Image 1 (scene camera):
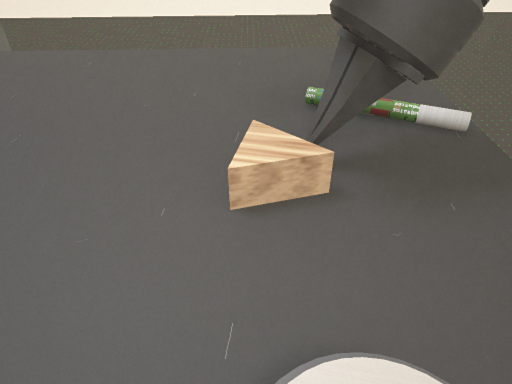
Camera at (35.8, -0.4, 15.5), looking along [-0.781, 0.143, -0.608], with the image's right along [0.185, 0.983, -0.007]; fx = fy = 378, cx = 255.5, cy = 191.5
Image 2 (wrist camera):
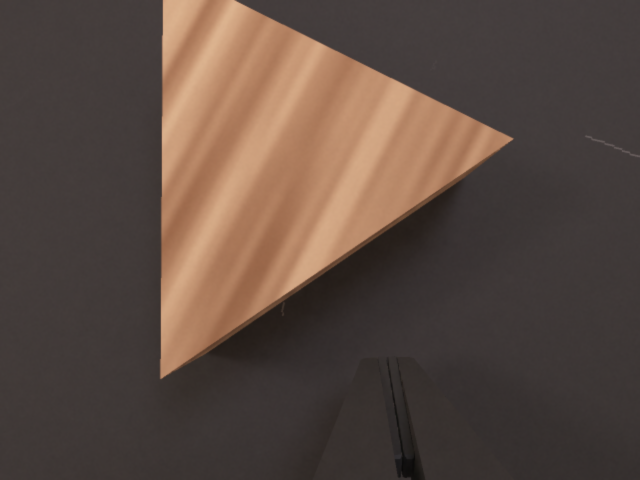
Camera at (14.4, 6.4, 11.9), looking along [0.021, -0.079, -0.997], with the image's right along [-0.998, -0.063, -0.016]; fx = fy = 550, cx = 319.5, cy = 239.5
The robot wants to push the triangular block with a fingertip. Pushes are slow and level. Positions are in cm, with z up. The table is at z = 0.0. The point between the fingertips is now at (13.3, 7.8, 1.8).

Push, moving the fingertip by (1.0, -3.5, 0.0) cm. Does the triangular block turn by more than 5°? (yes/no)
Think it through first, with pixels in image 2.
The push goes from (386, 365) to (344, 173).
In image 2, it goes mostly up.
The center of mass is at (286, 176).
The push's line passes right of the center of mass.
Pushing up, right of the center of mass, turns it counterclockwise.
Answer: yes

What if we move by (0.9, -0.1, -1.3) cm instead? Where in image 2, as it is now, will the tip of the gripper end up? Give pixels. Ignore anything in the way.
(336, 348)

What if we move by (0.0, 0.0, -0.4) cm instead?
(383, 362)
